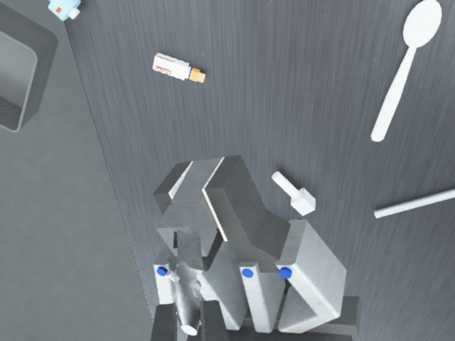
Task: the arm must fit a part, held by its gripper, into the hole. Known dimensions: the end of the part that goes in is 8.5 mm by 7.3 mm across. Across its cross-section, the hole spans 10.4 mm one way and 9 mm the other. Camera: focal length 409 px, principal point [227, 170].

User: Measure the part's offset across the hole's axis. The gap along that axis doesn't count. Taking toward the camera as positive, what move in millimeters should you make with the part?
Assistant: -8.3 mm

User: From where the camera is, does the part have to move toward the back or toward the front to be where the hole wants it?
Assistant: back

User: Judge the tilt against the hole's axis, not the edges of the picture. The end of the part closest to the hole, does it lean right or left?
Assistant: It leans left.

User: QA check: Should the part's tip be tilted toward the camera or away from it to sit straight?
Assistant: The tip should be tilted 9.5° toward the camera.

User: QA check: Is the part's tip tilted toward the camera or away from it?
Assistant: The tip is tilted 9.5° away from the camera.

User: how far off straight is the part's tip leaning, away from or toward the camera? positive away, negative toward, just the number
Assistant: +9.5°
